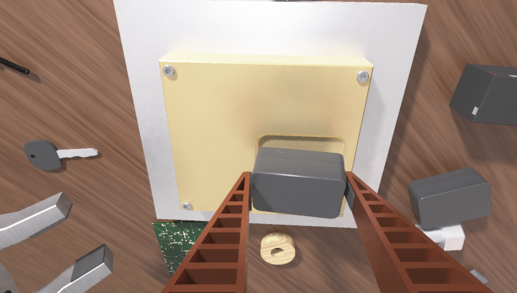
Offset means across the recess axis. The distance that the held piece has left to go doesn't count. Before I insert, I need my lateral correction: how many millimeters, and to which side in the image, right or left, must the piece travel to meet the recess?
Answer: 1.1 mm, right

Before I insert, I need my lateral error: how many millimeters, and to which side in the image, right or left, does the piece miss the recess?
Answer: 1.1 mm, left

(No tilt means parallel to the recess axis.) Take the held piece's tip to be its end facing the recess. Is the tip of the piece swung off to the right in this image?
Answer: Yes.

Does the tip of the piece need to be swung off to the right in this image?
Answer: No.

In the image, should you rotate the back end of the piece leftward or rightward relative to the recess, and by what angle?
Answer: Rightward, 8.0°

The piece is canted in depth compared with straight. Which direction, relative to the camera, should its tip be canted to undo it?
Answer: Away from the camera

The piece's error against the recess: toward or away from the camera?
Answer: Toward

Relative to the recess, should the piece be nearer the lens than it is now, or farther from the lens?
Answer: Farther
